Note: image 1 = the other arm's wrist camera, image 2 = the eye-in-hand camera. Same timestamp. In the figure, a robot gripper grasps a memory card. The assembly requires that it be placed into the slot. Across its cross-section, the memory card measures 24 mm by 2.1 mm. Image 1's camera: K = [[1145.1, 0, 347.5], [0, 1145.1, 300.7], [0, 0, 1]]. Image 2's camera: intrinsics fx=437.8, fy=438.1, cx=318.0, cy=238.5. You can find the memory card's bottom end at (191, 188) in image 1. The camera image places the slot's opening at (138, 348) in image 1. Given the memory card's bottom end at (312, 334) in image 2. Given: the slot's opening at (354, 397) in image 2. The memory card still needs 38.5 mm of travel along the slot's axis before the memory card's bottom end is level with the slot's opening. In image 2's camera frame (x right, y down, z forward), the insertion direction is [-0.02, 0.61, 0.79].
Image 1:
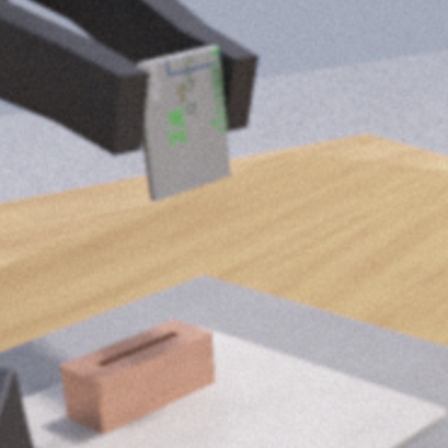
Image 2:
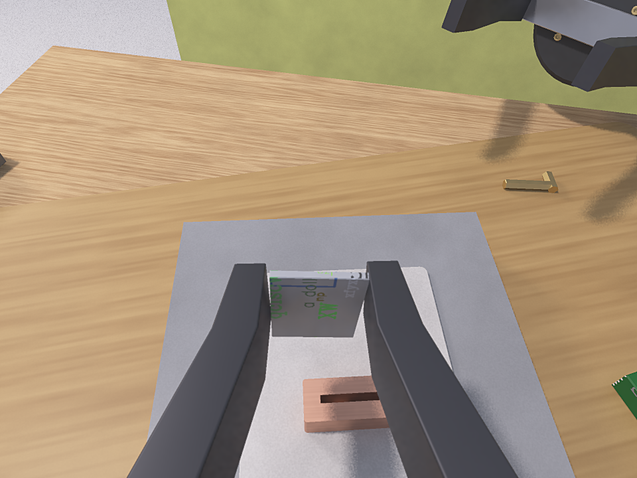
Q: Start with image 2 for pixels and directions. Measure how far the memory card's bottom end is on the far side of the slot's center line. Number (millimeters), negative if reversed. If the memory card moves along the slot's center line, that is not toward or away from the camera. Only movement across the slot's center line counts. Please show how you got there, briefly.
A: Image 2: bottom at (312, 334), slot at (354, 397)
Image 1: bottom at (191, 188), slot at (138, 348)
Let g be the gap along the axis, d the offset away from image 2's camera, and s the offset to the right in image 2
s ≈ -16.1 mm
In image 2 it looks 13.5 mm out along the axis: 0.32 g + 0.94 d + 0.14 s = 13.5
In image 1 it looks 37.1 mm out along the axis: 0.92 g - 0.35 d - 0.18 s = 37.1
Solving: g = 38.6 mm, d = 3.6 mm
So: 3.6
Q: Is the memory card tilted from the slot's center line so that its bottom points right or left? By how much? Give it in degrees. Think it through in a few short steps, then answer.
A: Bottom at (312, 334)
30 mm back along its center line: (319, 279)
If it were straight, that would be at (313, 279)
The difference has a component of 5.8 px right
At about 4.1 px/mm, that's 5.8 / 4.1 = 1.4 mm
Its upper end leans asin(1.4 / 30) = 3° that way, so its bottom points left
So: 3 degrees left
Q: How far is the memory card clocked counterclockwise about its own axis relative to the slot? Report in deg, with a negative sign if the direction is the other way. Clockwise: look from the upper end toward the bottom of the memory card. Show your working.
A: Across its bottom, its midline runs from (272, 333) to (352, 334)
Matched to the slot, that would run from (272, 335) to (352, 333)
So it's rolled about 2° clockwise
So: -2
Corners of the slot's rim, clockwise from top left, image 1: (94, 363), (172, 331), (180, 334), (102, 366)
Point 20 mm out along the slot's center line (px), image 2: (360, 376)
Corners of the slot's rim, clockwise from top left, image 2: (320, 394), (388, 391), (389, 399), (320, 403)
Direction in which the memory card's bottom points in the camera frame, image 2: [-0.06, 0.62, 0.78]
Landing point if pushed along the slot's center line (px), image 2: (312, 380)
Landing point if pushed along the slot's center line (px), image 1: (202, 335)
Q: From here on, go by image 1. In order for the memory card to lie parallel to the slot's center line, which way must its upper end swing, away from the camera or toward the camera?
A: Away
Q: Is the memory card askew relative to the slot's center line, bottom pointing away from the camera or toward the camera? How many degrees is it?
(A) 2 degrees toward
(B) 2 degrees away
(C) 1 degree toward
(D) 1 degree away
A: B
